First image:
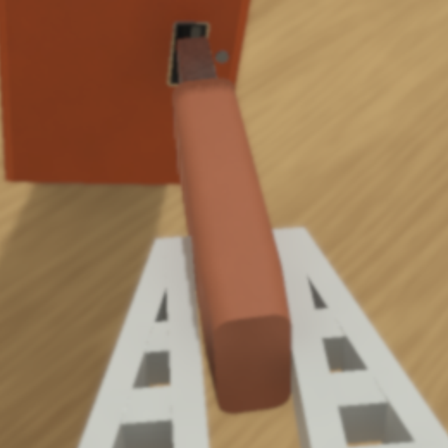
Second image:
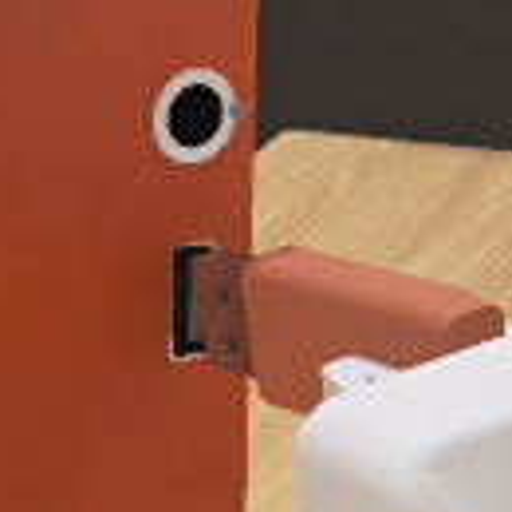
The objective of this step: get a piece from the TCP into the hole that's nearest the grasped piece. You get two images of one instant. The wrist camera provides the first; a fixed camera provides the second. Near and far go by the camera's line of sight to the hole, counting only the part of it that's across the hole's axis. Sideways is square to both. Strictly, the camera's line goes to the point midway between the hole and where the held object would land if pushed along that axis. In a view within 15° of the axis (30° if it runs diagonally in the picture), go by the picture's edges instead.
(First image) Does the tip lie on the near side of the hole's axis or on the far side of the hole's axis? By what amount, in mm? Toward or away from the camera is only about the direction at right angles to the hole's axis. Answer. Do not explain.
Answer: 0.3 mm to the near side
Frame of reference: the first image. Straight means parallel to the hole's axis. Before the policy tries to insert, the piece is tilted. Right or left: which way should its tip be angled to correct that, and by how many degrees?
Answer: Right, 3 degrees
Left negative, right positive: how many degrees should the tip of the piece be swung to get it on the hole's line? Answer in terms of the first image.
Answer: 3°
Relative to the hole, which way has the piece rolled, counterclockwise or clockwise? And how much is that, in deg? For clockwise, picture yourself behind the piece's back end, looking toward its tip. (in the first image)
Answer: 8° counterclockwise
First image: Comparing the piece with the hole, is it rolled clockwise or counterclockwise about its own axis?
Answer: counterclockwise
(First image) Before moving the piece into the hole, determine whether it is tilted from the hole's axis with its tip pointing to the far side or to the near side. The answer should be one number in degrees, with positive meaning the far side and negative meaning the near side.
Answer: 5
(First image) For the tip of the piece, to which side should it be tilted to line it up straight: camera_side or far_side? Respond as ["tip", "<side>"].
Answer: ["tip", "camera_side"]
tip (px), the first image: [193, 71]
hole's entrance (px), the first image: [188, 54]
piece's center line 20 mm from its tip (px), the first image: [213, 167]
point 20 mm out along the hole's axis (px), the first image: [198, 156]
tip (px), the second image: [215, 305]
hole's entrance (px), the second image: [192, 300]
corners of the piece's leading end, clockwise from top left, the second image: [189, 258], [224, 246], [241, 352], [206, 365]
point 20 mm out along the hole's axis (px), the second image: [290, 350]
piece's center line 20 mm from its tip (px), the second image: [322, 336]
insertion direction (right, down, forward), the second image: [-0.59, -0.19, 0.78]
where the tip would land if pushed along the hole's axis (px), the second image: [196, 296]
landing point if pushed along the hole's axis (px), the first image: [191, 53]
